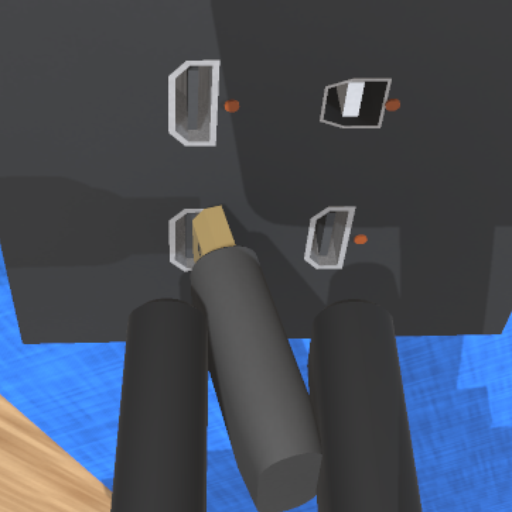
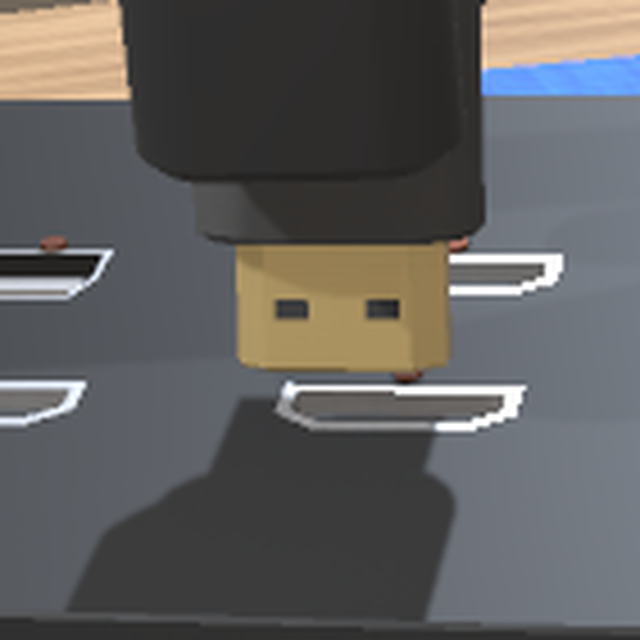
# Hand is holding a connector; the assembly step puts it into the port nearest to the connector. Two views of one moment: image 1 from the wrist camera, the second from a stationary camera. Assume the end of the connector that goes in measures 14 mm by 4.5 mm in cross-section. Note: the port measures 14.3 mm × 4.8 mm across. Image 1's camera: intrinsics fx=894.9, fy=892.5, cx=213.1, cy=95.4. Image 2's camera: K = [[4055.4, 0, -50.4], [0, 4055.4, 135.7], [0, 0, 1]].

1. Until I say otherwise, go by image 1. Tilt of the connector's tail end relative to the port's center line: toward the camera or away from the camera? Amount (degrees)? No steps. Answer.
away, 1 deg
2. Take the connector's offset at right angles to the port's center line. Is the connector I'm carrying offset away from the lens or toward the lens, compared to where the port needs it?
It's offset toward the lens.
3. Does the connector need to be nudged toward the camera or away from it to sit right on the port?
Away from it
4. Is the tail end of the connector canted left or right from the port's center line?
right
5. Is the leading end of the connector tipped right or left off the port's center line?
left
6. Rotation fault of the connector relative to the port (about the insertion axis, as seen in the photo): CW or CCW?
CCW
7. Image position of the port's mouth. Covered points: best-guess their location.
(190, 241)
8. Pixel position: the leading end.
(206, 235)
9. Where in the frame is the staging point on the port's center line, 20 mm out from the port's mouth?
(193, 355)
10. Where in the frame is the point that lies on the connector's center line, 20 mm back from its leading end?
(244, 349)
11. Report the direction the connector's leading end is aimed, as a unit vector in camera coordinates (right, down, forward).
[-0.27, -0.68, 0.69]
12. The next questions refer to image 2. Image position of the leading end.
(343, 365)
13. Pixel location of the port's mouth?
(396, 407)
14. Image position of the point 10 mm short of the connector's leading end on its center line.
(339, 218)
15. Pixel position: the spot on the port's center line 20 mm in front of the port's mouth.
(375, 128)
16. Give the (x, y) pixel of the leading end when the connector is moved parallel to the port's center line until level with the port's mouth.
(345, 391)
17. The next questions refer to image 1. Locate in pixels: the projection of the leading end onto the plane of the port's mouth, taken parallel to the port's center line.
(206, 225)
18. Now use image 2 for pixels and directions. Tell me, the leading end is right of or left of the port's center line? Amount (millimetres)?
left, 3 mm
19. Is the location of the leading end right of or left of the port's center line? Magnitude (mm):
left, 3 mm
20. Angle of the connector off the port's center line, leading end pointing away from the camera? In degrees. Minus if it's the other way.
-13
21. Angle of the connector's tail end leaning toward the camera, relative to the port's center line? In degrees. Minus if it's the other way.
-13
